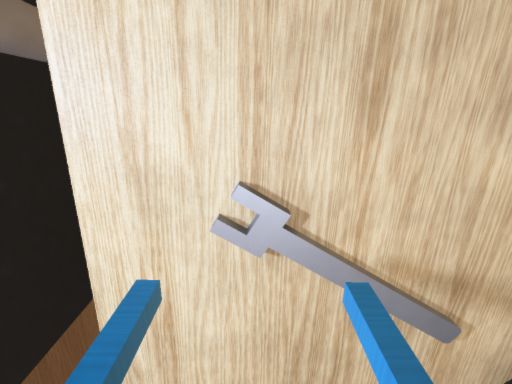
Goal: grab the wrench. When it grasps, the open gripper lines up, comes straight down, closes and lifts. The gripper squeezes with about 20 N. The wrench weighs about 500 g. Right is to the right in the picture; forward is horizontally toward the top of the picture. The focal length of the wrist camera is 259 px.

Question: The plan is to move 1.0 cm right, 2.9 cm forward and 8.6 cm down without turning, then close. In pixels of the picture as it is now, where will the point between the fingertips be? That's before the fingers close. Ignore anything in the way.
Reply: [266, 178]

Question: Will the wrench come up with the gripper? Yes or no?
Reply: No

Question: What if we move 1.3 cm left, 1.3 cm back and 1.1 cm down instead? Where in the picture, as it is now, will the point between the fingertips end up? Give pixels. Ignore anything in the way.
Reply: [227, 296]

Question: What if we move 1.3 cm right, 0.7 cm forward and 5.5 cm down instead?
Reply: [273, 223]
